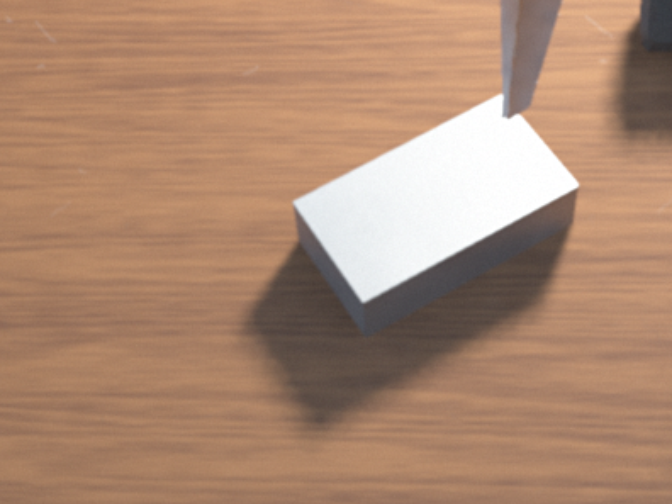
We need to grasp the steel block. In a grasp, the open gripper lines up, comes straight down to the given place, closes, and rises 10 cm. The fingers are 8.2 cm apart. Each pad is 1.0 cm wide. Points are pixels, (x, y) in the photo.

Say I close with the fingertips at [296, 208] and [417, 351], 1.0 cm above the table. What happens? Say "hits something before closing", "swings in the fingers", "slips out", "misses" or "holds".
swings in the fingers
